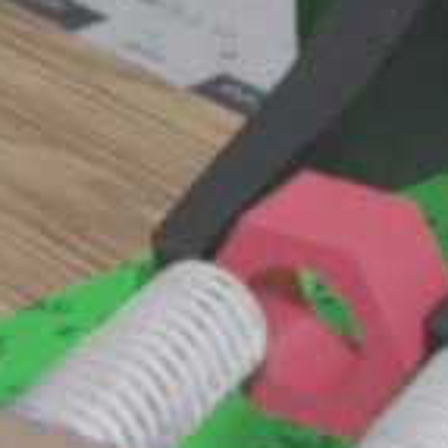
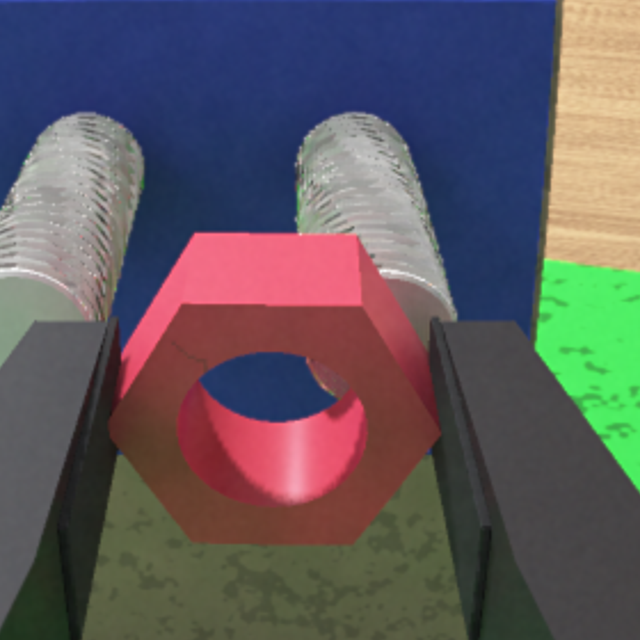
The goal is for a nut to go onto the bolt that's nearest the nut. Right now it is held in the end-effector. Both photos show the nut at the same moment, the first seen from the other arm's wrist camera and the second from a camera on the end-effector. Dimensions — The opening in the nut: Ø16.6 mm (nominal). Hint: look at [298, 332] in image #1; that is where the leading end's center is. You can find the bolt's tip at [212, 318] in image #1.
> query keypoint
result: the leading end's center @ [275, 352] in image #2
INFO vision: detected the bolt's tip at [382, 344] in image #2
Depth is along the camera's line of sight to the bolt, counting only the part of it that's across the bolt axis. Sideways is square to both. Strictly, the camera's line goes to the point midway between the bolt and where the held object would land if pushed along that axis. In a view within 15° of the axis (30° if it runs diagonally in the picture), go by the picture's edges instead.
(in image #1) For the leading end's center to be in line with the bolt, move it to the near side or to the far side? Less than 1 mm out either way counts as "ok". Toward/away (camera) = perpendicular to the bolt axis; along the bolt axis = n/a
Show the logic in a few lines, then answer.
Image #1: leading end at [298, 332], bolt at [212, 318]
Image #2: leading end at [275, 352], bolt at [382, 344]
Let g be the gap along the axis, d the offset away from image #1's camera, and s the offset downward in image #1
s ≈ 7.9 mm
In image #1 it looks 6.2 mm out along the axis: 0.72 g - 0.7 d + 0.02 s = 6.2
In image #2 it looks -0.9 mm out along the axis: 0.48 g + 0.76 d + 0.43 s = -0.9
Solving: g = 1.8 mm, d = -6.8 mm
So: far side
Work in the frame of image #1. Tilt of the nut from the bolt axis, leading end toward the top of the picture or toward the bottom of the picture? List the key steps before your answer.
Leading end at [298, 332]
10 mm back along its center line: [342, 294]
If it were straight, that would be at [340, 290]
The difference has a component of 4.0 px toward the bottom of the picture
At about 8.45 px/mm, that's 4.0 / 8.45 = 0.5 mm
Its tail end leans asin(0.5 / 10) = 3° that way, so its leading end points toward the top of the picture
So: up
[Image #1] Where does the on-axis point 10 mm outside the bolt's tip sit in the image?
[256, 278]
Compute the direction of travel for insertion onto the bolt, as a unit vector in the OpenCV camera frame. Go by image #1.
[-0.44, 0.49, -0.75]
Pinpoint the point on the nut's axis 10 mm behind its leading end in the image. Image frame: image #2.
[273, 409]
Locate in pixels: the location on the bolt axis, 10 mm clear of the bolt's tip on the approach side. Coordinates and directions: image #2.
[391, 396]
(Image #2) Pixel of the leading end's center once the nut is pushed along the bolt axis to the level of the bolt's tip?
[275, 342]
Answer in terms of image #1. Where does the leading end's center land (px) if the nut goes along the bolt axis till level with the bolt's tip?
[290, 340]
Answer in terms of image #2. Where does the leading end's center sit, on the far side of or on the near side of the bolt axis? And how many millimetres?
near side, 1.2 mm
